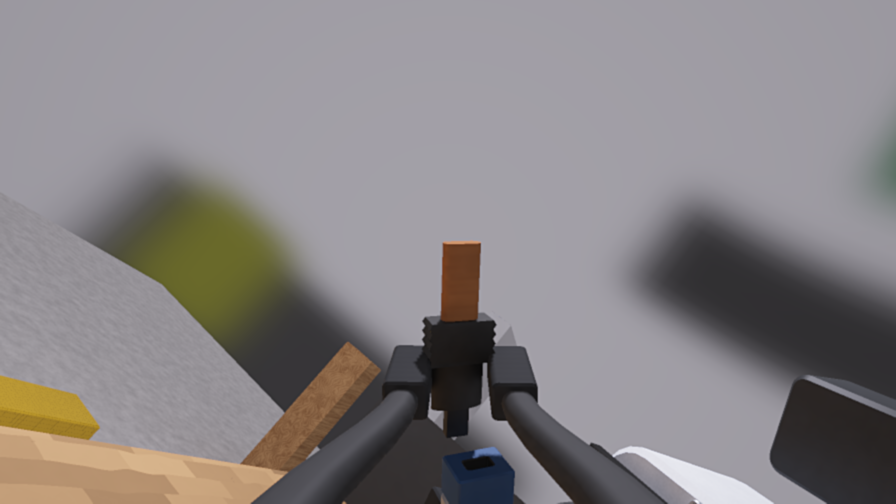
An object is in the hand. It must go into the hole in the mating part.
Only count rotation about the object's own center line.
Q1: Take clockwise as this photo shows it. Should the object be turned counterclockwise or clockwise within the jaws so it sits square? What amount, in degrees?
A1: 20° clockwise
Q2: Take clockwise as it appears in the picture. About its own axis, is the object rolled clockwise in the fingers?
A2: no
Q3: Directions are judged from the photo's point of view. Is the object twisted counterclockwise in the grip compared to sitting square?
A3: yes
